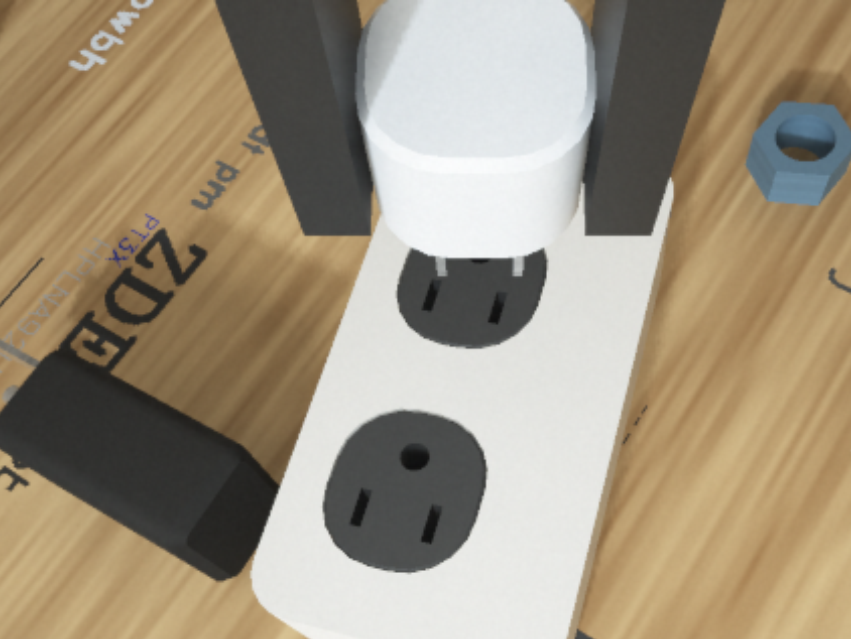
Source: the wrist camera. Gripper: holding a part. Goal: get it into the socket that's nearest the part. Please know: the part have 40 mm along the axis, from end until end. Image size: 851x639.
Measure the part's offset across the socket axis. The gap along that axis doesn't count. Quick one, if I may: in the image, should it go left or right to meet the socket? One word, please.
left
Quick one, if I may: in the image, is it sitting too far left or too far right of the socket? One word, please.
right
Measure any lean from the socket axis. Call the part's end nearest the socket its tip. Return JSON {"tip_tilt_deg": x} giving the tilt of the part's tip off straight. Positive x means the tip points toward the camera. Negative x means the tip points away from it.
{"tip_tilt_deg": -5}
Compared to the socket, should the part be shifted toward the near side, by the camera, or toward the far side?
Toward the far side, 1.0 mm.
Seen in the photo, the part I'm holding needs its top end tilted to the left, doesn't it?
Yes
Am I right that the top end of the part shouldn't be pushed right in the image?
Yes
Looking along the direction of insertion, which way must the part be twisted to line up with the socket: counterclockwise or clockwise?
clockwise
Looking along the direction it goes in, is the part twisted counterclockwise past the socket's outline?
Yes.
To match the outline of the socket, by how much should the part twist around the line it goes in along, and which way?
Clockwise, 15°.
